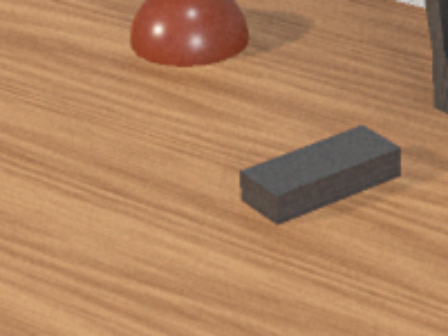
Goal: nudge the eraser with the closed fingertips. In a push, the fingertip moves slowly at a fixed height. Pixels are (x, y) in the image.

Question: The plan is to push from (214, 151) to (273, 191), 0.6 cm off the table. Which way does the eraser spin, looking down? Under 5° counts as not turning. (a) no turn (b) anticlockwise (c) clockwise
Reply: b

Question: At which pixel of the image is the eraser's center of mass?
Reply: (321, 173)
